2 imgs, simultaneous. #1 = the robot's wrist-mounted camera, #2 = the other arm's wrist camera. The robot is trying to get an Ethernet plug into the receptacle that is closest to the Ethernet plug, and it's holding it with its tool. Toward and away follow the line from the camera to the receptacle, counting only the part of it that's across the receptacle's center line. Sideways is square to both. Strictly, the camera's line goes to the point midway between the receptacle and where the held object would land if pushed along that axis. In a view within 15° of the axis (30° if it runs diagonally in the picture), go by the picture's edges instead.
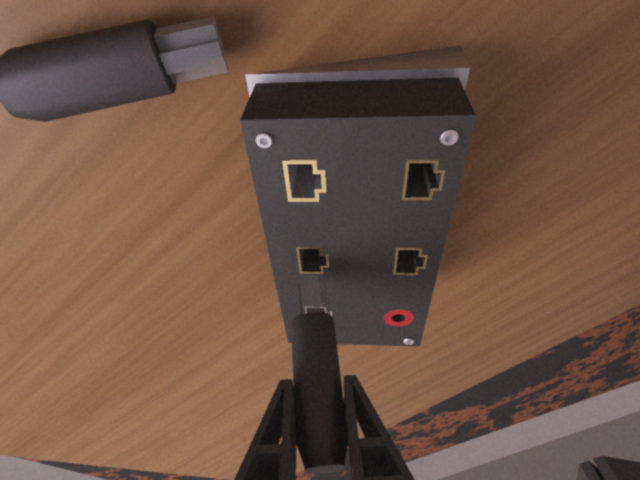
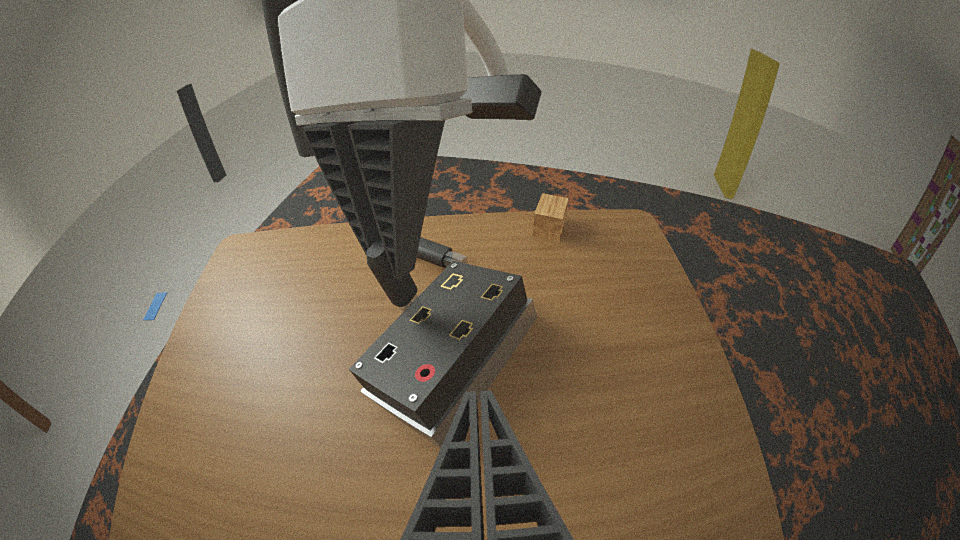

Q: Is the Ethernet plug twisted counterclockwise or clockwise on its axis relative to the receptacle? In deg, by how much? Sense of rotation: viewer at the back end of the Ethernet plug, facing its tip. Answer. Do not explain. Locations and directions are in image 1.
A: 0.0 degrees
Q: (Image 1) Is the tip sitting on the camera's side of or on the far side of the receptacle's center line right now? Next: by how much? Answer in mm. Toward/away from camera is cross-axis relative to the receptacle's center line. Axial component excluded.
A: 3.2 mm to the far side
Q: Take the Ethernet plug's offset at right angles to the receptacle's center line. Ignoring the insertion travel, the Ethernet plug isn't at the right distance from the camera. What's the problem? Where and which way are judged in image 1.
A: It's too far from the camera.
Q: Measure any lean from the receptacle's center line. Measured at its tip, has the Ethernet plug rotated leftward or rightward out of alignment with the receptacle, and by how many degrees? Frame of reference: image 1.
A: Leftward, 9.3°
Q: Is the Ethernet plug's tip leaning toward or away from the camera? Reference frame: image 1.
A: It's leaning toward the camera.
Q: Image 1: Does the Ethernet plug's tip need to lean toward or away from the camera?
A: It needs to lean away from the camera.
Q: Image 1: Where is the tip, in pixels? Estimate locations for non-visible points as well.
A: (309, 283)
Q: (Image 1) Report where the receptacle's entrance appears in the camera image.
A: (310, 260)
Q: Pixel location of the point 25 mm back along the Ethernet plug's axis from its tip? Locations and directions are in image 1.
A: (315, 354)
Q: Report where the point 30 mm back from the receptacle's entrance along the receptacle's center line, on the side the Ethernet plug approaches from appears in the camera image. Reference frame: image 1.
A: (302, 336)
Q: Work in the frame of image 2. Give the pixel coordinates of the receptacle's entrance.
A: (420, 314)
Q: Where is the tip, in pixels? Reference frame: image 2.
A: (413, 309)
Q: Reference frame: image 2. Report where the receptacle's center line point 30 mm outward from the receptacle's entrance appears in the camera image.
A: (402, 279)
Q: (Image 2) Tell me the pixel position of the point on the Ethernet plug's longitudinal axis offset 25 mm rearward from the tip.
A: (398, 284)
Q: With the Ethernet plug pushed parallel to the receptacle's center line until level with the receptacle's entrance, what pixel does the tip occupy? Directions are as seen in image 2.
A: (417, 318)
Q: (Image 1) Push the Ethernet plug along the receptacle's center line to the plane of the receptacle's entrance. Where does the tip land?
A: (311, 266)
